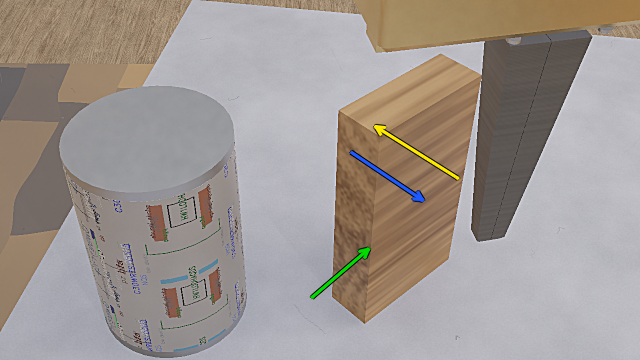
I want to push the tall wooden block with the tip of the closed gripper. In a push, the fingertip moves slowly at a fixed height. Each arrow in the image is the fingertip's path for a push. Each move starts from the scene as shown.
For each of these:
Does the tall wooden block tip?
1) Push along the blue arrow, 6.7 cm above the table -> Yes.
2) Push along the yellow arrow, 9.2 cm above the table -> Yes.
